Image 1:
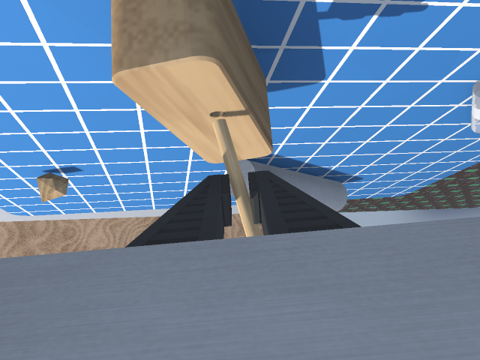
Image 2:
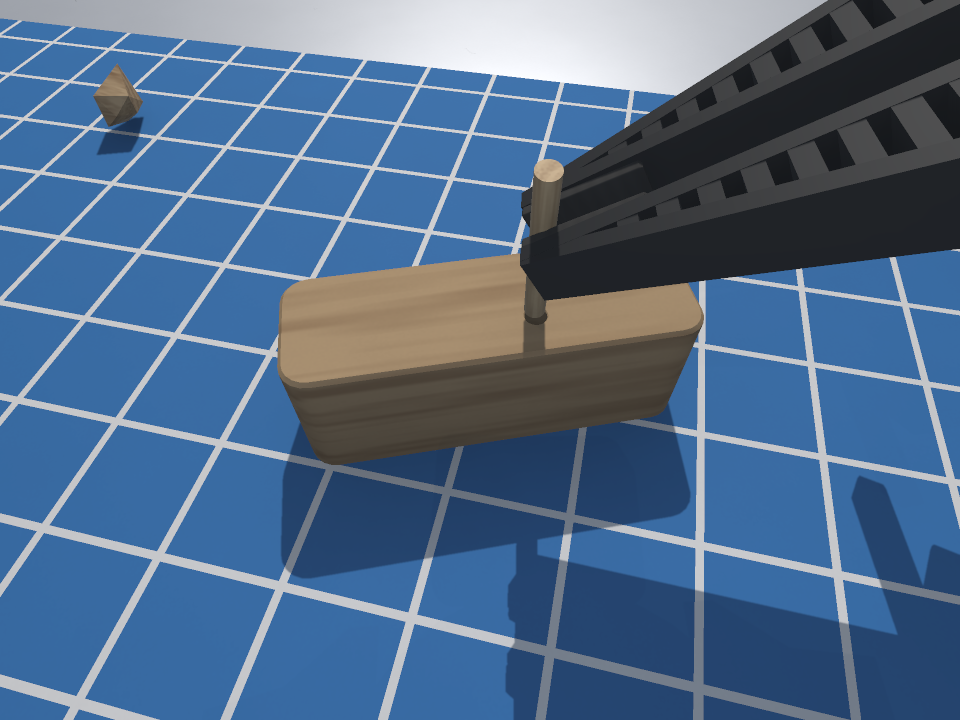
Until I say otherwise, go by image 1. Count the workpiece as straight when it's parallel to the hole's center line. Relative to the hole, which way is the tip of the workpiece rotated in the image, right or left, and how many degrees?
Left, 12 degrees

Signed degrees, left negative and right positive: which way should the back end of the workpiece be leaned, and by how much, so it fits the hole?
-12°
